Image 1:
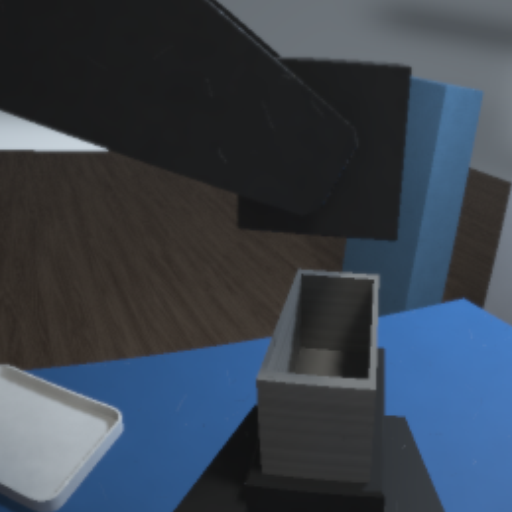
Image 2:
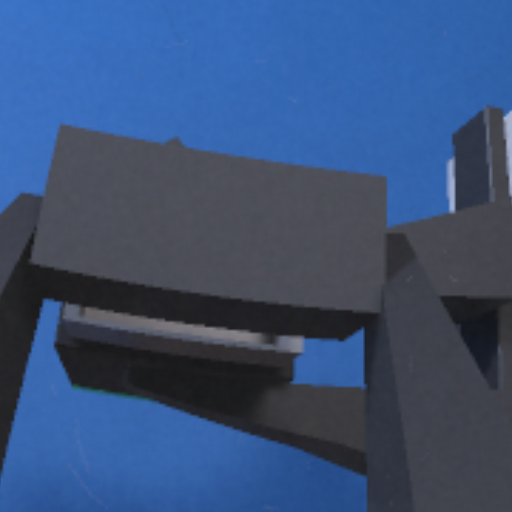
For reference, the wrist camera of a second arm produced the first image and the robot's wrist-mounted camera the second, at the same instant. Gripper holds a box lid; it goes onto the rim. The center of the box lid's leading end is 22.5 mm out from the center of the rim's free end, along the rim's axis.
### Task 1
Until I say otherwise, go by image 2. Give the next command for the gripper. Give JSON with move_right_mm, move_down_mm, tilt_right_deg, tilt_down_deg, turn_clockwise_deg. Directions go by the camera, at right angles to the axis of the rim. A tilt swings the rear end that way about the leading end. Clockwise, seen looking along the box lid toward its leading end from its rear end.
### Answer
{"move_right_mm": 0.1, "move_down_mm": -0.2, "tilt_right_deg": 0, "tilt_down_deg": 0, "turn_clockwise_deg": 0}
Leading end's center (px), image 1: [332, 191]
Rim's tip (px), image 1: [329, 317]
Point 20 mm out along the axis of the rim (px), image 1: [333, 207]
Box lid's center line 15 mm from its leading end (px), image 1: [338, 98]
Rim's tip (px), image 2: [188, 294]
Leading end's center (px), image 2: [200, 263]
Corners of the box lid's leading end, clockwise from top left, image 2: [66, 179], [346, 223], [343, 341], [42, 298]
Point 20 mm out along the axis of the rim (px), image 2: [199, 266]
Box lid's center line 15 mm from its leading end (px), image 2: [212, 235]
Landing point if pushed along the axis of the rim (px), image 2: [187, 295]
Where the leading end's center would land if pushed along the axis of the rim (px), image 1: [327, 317]
